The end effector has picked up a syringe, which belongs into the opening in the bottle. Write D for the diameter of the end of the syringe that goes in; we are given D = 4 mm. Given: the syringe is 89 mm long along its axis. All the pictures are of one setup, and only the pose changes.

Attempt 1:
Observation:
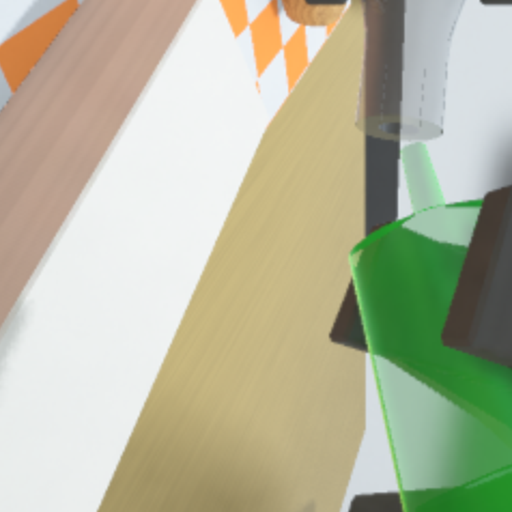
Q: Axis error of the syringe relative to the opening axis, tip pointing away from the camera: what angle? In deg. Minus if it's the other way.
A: +11

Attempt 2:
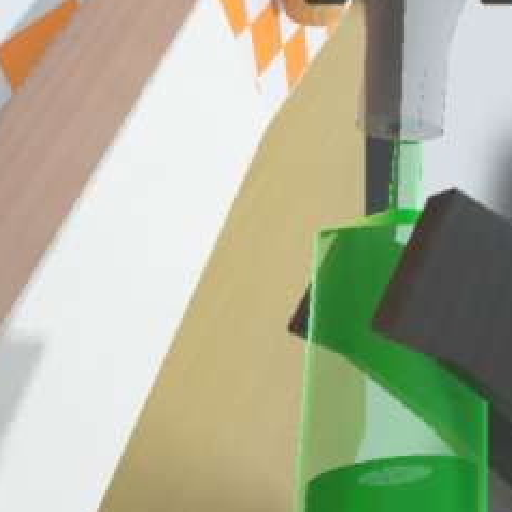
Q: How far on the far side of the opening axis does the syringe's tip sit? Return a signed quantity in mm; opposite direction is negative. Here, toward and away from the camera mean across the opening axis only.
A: +0.5
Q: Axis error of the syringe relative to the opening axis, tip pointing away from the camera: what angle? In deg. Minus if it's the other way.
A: -2

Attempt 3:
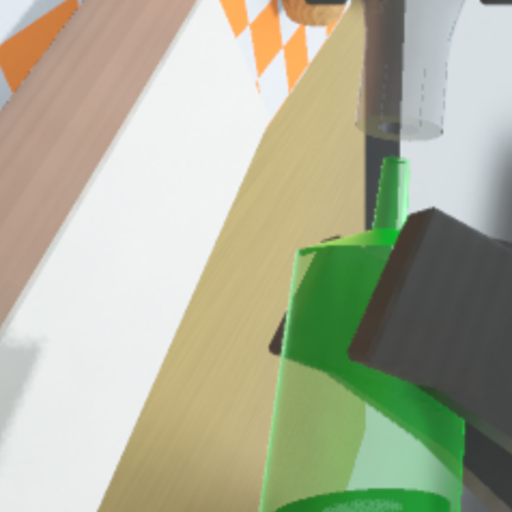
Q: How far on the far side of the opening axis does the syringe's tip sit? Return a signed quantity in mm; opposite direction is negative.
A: 0.0
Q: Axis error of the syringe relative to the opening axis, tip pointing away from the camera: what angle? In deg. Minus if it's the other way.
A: 0

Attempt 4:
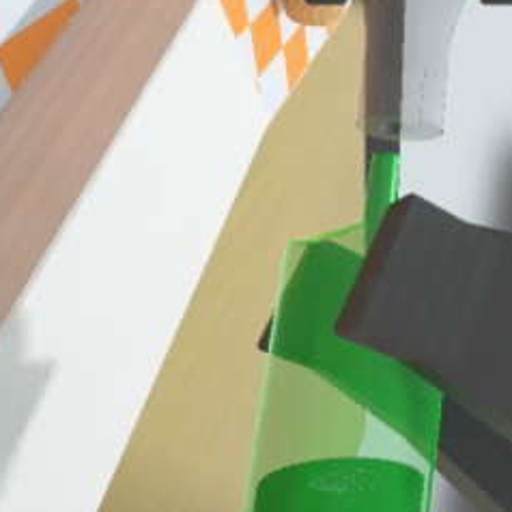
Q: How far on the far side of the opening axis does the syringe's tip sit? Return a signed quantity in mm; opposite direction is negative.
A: +2.9
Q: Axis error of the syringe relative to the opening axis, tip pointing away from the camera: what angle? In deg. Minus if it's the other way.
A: -6

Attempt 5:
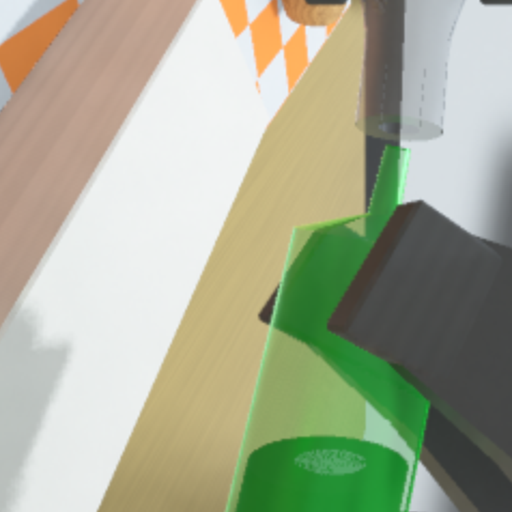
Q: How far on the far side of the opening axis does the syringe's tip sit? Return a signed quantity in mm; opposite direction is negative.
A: +3.0
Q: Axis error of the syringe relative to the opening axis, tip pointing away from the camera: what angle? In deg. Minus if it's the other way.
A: -9

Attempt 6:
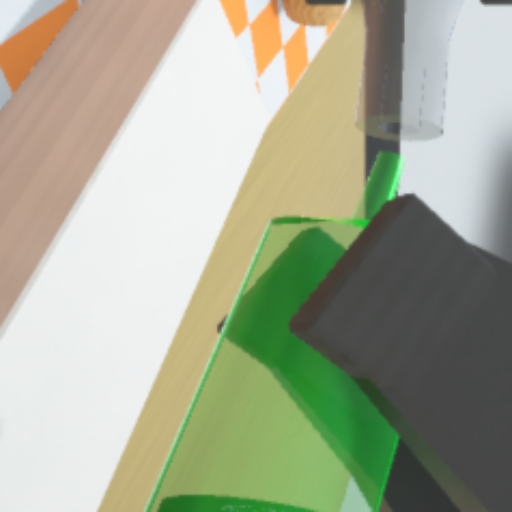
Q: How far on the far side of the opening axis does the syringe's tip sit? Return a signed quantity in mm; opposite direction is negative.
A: -0.9
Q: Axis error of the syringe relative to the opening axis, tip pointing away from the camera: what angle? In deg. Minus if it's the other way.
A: +6

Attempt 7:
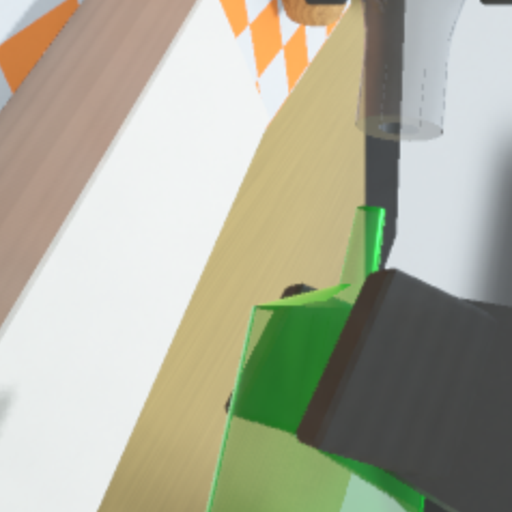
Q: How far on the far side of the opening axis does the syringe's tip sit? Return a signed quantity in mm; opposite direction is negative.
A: -2.3
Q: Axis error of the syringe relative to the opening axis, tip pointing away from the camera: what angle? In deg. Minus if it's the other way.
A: +2
